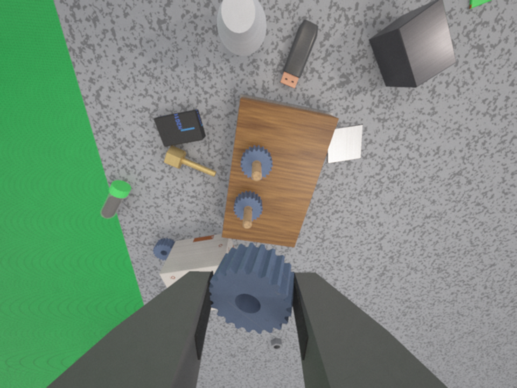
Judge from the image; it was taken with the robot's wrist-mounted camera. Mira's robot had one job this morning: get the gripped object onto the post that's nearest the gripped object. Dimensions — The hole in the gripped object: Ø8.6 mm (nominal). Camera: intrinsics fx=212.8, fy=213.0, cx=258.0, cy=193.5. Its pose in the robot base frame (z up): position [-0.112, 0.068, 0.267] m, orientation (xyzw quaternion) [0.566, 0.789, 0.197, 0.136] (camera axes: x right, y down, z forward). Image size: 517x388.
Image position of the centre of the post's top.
[256, 176]
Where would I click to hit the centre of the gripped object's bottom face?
[257, 273]
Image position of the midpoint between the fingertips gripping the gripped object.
[252, 281]
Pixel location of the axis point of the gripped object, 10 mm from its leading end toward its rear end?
[250, 295]
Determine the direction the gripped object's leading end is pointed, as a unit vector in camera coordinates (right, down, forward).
[0.22, -0.39, 0.89]
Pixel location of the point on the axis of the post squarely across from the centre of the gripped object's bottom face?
[256, 273]
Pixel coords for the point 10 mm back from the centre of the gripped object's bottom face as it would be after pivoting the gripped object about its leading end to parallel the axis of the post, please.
[257, 297]
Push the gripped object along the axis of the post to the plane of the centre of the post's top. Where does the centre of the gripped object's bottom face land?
[256, 176]
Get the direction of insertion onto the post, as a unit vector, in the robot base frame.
[0.00, 0.00, -1.00]
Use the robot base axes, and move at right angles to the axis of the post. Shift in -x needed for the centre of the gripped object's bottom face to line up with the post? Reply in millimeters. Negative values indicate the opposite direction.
0
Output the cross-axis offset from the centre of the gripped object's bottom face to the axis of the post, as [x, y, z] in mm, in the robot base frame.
[0.1, 0.0, 0.0]
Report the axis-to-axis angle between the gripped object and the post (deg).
13.9°
